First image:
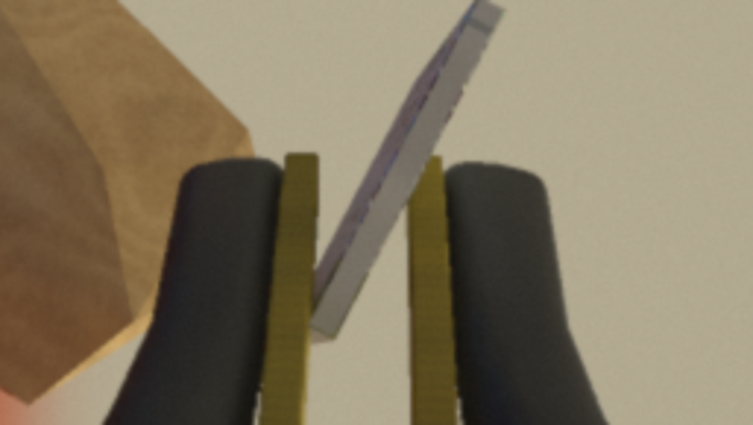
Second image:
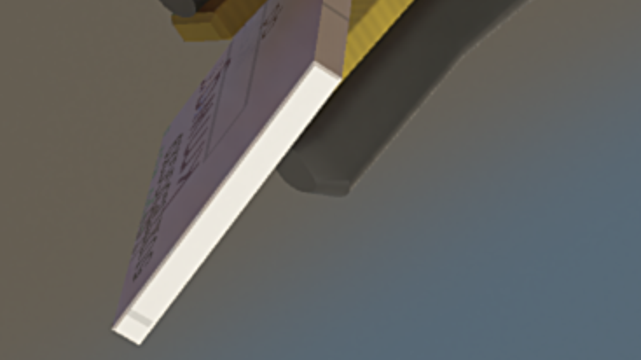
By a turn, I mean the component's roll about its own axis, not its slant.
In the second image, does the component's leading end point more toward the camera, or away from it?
toward

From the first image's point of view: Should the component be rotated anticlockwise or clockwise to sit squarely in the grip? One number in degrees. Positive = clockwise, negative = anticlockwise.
-26

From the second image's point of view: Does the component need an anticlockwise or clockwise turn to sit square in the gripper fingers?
clockwise
